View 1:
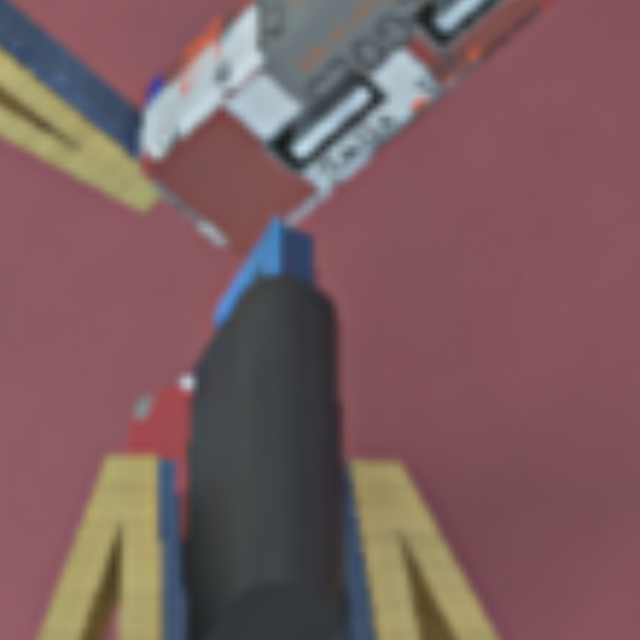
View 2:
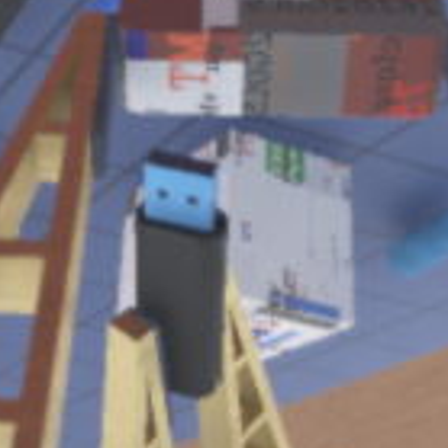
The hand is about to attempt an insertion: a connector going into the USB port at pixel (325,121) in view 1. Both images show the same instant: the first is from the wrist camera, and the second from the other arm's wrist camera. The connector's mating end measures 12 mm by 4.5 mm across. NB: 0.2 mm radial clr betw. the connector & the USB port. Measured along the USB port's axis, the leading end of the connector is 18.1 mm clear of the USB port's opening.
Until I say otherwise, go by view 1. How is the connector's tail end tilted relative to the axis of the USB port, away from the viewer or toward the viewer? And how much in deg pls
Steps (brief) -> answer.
If it were straight, the connector would be seen about 33° from end-on
It's seen about 32° from end-on
Its tail end leans 33 - 32 = 1° toward the viewer, so its tip points away from the viewer
So: 1 deg toward

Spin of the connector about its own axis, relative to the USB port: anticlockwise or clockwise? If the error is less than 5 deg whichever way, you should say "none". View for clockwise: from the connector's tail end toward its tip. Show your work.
Across its tip, its midline runs from (244, 264) to (285, 283)
Matched to the USB port, that would run from (248, 259) to (281, 287)
So it's rolled about 17° anticlockwise
So: anticlockwise

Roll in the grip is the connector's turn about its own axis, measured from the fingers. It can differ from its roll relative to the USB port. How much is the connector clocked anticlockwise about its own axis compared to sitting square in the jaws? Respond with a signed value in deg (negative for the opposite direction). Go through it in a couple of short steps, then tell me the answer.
Across its tip, its midline runs from (244, 264) to (285, 283)
Square in the fingers, that would run from (241, 272) to (288, 274)
So it's rolled about 25° clockwise
So: -25

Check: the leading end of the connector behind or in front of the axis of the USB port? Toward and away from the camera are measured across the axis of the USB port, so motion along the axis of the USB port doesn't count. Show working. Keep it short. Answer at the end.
View 1: tip at (265, 273), USB port at (325, 121)
View 2: tip at (181, 163), USB port at (237, 79)
Let g be the gap along the axis, d the offset away from view 1's camera, and s the offset to the right in view 1
s ≈ -5.9 mm
In view 1 it looks 14.2 mm out along the axis: 0.48 g + 0.88 d + 0.03 s = 14.2
In view 2 it looks 14.5 mm out along the axis: 0.8 g - 0.41 d - 0.43 s = 14.5
Solving: g = 18.2 mm, d = 6.4 mm
So: behind

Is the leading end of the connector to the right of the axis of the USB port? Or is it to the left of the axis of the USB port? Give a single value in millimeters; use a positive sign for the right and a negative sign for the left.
-5.9

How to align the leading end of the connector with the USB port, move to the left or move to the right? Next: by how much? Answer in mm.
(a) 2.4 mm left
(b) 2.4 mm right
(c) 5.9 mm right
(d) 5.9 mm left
c
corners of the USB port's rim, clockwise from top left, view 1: (264, 144), (353, 65), (387, 96), (298, 174)
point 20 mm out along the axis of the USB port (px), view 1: (328, 225)
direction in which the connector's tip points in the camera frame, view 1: [0.06, -0.61, 0.79]
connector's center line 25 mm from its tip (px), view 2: (181, 269)
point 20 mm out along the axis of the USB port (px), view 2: (233, 174)
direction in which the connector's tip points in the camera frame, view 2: [0.01, -0.85, -0.52]
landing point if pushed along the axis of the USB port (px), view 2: (182, 76)
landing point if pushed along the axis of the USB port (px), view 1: (266, 178)

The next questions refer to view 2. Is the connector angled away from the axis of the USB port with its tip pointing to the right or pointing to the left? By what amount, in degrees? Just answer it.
0 deg
